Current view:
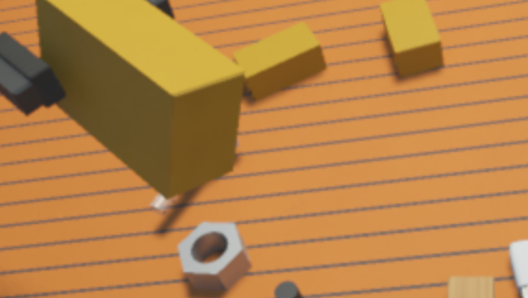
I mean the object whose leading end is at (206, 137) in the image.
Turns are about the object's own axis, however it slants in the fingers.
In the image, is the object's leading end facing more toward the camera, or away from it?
Toward
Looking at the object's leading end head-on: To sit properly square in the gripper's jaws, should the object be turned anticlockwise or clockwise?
Anticlockwise
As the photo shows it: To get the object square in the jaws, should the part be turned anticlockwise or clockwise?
Anticlockwise
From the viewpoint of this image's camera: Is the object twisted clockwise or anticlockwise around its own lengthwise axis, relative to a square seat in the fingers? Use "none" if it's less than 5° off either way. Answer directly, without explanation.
Clockwise
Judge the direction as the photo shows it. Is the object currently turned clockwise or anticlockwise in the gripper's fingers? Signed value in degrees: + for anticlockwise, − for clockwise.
-21.0
